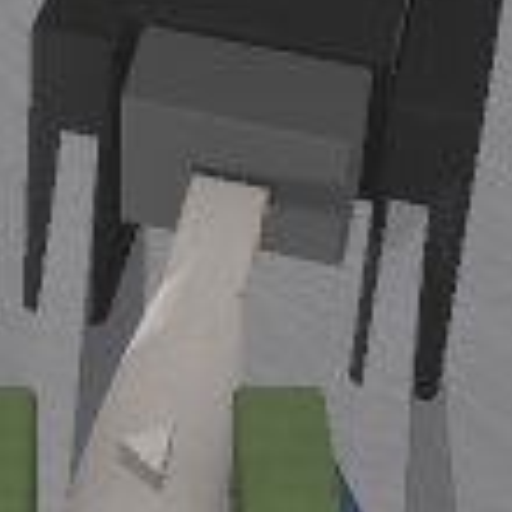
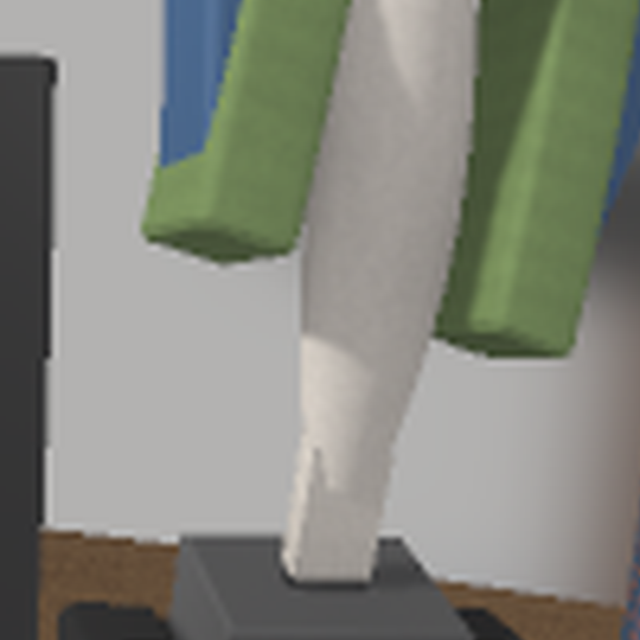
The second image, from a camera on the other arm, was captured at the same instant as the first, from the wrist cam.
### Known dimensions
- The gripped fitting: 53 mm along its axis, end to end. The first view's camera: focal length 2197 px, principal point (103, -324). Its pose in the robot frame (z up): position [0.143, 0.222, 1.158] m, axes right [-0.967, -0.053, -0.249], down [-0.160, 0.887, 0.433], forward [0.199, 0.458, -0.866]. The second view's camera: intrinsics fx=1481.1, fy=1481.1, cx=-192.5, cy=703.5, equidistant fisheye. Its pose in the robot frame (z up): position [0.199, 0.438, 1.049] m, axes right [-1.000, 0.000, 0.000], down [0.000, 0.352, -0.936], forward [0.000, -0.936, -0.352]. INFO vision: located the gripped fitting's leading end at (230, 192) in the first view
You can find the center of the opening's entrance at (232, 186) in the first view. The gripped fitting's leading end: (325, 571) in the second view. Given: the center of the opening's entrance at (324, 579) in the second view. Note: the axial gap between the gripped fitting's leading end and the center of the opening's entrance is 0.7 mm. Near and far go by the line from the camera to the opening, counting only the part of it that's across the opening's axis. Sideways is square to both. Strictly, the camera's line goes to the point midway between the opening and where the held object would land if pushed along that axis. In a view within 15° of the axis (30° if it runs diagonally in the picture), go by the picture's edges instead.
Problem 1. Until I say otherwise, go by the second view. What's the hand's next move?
It's lined up and straight, so slide it straight in.

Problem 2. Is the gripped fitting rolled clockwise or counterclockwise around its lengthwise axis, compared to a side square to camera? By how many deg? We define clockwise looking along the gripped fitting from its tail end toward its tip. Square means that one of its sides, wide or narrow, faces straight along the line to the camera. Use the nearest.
Hard to tell from this view: somewhere between 9.0° clockwise and 27.0° counterclockwise. A closer look or another angle would help.

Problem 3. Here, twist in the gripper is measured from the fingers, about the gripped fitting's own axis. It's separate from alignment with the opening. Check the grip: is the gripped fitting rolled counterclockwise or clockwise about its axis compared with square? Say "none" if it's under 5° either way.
none

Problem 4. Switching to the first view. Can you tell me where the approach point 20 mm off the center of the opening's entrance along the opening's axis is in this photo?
(174, 399)

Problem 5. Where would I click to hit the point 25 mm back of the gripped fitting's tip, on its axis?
(156, 468)

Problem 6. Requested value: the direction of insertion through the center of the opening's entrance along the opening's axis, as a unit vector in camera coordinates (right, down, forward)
[0.25, -0.60, 0.76]

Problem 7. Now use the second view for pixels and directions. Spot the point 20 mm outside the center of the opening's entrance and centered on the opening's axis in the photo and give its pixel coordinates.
(367, 319)

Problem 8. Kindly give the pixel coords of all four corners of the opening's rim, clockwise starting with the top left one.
(278, 569), (357, 570), (371, 590), (290, 588)

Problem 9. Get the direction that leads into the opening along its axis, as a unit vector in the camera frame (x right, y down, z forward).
[0.00, 0.85, 0.53]

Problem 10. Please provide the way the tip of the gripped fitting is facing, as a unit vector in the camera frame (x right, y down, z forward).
[0.00, 0.84, 0.54]

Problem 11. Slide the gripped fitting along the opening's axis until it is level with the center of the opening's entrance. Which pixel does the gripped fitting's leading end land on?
(324, 579)

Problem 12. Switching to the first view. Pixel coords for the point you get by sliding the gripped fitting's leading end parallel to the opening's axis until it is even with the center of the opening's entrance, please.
(232, 186)
